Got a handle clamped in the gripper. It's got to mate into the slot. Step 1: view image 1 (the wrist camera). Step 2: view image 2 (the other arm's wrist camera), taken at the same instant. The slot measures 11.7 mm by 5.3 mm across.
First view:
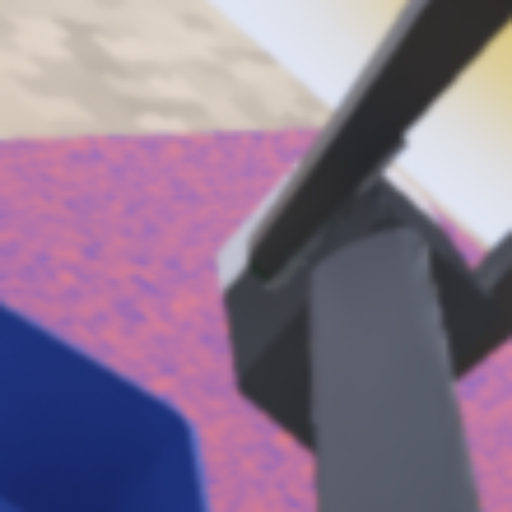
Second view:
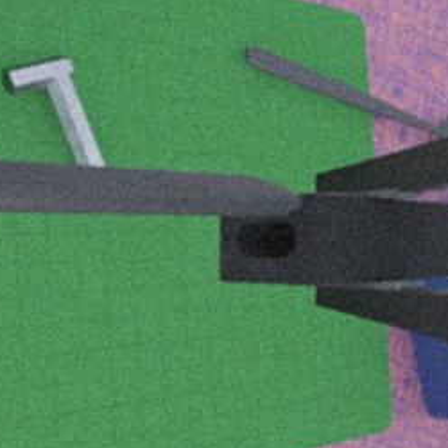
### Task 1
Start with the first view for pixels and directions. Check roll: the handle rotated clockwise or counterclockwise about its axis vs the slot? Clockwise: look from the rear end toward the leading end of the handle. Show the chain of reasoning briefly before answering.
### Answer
Across its leading end, its midline runs from (331, 266) to (398, 236)
Matched to the slot, that would run from (340, 277) to (389, 224)
So it's rolled about 24° clockwise
Answer: Clockwise
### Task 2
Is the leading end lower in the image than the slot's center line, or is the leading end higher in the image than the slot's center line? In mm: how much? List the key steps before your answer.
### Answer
Leading end at (364, 251), slot at (367, 349)
Gap along the axis ≈ 1.6 mm
Pushed straight in, it lands at (363, 247)
Its miss has a component of 101.5 px up in the image
Scale that way ≈ 12.36 px/mm
Offset = 101.5 / 12.36 = 8.2 mm
Answer: 8.2 mm higher
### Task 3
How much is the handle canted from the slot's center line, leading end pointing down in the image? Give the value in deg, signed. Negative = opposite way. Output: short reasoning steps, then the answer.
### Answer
Leading end at (364, 251)
50 mm back along its center line: (392, 472)
If it were straight, that would be at (441, 409)
The difference has a component of 63.2 px down in the image
At about 16.63 px/mm, that's 63.2 / 16.63 = 3.8 mm
Its rear end leans asin(3.8 / 50) = 4° that way, so its leading end points up in the image
Answer: -4
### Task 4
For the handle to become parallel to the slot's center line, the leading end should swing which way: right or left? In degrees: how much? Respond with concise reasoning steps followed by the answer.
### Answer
Leading end at (364, 251)
50 mm back along its center line: (392, 472)
If it were straight, that would be at (441, 409)
The difference has a component of 47.5 px left
At about 17.15 px/mm, that's 47.5 / 17.15 = 2.8 mm
Its rear end leans asin(2.8 / 50) = 3° that way, so its leading end points right
Answer: 3 deg left
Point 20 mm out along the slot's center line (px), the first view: (392, 411)
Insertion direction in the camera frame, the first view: [-0.06, -0.26, 0.96]
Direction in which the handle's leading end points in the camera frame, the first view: [0.00, -0.33, 0.94]
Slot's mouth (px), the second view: (265, 239)
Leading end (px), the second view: (288, 196)
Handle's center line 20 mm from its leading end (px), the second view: (159, 191)
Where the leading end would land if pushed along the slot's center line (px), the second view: (296, 197)
